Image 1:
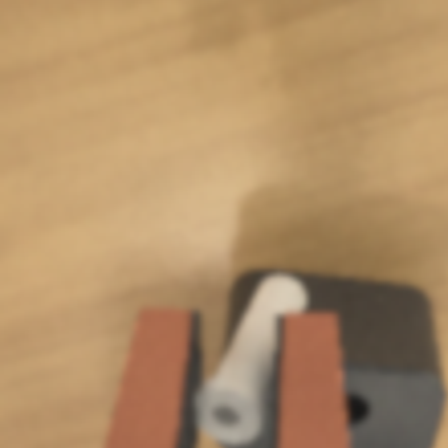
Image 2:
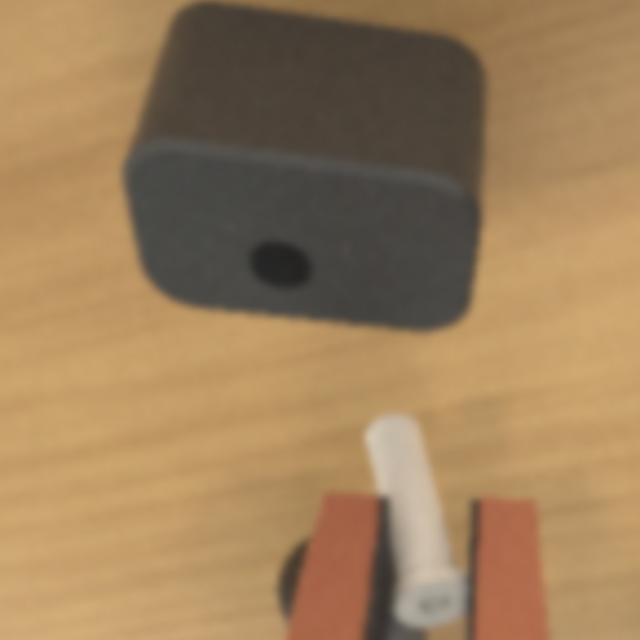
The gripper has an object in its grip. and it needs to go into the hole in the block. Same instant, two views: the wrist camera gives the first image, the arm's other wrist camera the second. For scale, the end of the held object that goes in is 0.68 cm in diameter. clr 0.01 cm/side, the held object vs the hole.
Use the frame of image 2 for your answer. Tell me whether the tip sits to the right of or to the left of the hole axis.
Right

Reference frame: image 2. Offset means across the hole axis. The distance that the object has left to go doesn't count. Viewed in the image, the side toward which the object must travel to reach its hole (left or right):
Left

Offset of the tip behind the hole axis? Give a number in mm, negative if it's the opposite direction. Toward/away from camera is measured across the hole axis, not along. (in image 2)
22.2

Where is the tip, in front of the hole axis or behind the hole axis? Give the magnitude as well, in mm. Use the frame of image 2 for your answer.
Behind, 22.2 mm

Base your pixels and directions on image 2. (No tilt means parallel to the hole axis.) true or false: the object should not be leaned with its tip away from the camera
true

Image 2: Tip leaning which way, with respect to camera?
Away from the camera.

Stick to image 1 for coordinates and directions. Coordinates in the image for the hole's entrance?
[350, 409]

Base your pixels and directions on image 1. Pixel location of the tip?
[283, 295]

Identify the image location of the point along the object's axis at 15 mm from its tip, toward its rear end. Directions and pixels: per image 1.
[253, 357]

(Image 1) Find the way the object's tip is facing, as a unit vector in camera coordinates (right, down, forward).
[0.20, -0.62, 0.76]

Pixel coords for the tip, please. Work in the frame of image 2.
[393, 433]

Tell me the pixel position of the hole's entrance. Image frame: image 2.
[280, 265]

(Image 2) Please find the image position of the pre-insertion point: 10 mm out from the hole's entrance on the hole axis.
[269, 329]

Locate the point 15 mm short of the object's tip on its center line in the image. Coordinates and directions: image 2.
[414, 523]

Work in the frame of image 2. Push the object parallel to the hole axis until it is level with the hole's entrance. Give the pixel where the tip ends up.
[394, 414]

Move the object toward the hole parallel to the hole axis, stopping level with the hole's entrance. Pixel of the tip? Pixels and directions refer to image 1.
[283, 282]

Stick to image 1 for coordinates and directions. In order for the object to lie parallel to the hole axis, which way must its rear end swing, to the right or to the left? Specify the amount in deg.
Right, 14.3°

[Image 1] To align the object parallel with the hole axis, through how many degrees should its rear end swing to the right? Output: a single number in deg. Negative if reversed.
14.3
